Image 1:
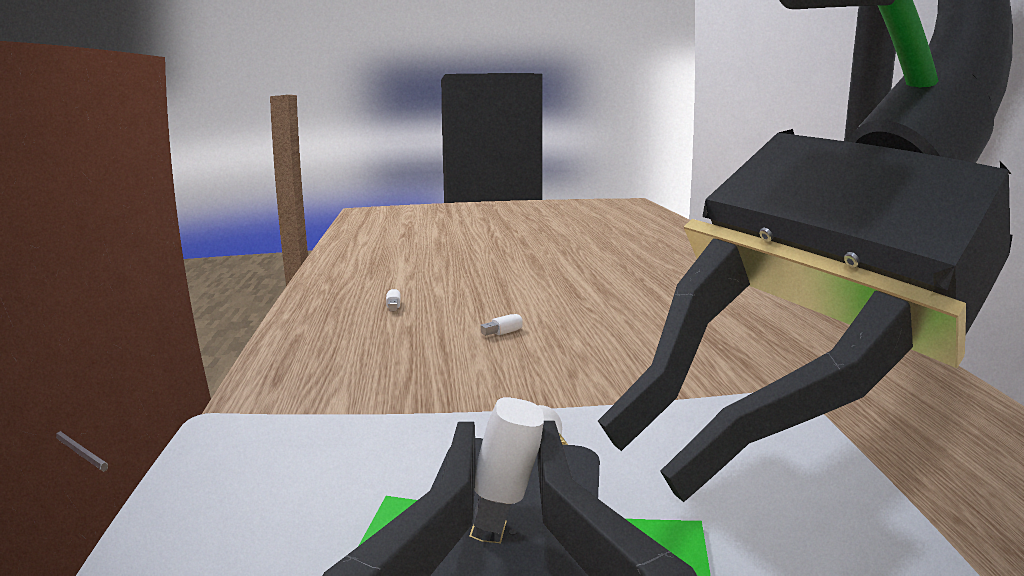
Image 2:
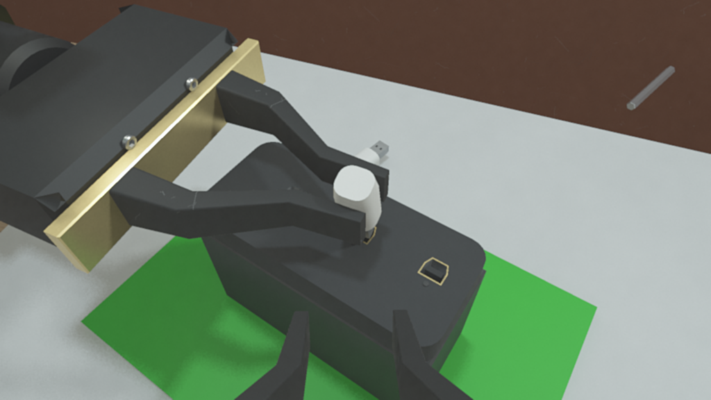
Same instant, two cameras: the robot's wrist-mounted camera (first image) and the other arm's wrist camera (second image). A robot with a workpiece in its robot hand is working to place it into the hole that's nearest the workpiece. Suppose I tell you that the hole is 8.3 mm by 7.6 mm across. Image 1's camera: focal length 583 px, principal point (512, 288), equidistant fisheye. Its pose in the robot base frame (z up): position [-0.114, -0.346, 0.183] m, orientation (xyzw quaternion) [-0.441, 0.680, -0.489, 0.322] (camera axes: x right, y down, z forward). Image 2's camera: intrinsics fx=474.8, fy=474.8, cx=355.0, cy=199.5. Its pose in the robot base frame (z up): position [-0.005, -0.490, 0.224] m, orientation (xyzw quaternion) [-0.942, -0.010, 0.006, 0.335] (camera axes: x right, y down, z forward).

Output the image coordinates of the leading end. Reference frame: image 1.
(487, 521)

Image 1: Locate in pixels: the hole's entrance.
(487, 530)

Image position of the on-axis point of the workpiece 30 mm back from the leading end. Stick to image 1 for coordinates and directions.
(515, 427)

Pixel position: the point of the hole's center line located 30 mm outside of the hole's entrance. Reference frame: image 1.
(484, 435)

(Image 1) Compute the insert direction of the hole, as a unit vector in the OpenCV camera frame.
[0.01, 0.95, 0.31]

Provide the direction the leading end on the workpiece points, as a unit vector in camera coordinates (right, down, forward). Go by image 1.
[-0.24, 0.93, 0.29]

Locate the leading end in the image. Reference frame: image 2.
(363, 226)

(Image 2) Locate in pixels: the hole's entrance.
(363, 231)

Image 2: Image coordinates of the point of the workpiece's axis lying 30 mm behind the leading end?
(355, 189)

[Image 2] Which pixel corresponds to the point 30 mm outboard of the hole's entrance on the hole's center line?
(363, 177)

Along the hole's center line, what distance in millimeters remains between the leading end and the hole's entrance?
2.8 mm

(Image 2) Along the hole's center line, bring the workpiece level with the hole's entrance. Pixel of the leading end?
(363, 231)

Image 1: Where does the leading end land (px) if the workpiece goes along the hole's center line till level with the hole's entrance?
(487, 529)

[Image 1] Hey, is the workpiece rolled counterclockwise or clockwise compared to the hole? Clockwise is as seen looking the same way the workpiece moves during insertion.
counterclockwise

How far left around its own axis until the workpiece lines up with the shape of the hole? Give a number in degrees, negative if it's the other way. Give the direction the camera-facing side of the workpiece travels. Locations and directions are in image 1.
10

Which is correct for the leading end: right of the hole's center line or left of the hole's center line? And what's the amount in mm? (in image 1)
0.0 mm

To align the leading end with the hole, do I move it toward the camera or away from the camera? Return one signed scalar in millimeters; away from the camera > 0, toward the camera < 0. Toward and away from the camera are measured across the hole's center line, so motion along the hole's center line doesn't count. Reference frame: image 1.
-0.1

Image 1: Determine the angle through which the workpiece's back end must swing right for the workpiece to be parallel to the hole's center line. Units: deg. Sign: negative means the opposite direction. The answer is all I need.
-14

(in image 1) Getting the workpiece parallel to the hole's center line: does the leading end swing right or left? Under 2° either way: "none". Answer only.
right
